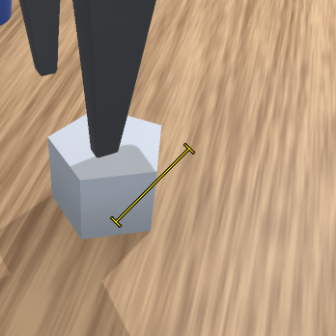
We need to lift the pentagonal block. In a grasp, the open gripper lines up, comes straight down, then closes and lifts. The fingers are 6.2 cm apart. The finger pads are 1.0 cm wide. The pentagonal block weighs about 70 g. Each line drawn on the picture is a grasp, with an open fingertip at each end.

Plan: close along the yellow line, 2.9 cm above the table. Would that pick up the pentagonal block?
No
